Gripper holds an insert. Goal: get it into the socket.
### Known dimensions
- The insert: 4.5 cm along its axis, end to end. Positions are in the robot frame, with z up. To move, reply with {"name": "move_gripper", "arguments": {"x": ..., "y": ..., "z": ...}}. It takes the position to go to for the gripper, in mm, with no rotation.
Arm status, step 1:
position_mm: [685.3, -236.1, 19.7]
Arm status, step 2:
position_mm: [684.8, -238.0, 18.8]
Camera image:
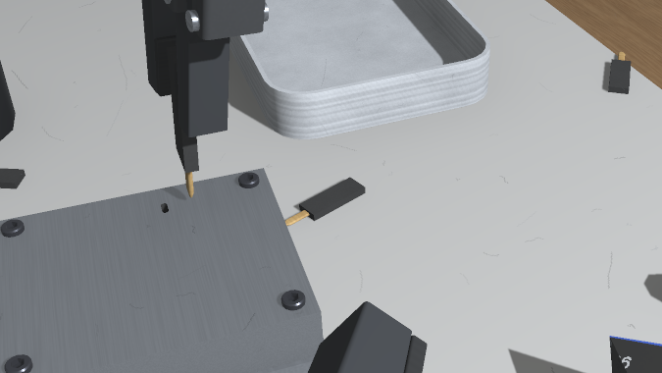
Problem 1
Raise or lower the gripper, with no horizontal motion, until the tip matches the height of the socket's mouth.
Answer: {"name": "move_gripper", "arguments": {"x": 684.8, "y": -238.0, "z": 16.6}}
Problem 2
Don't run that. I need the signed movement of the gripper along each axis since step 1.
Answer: [-0.5, -1.9, -0.9]
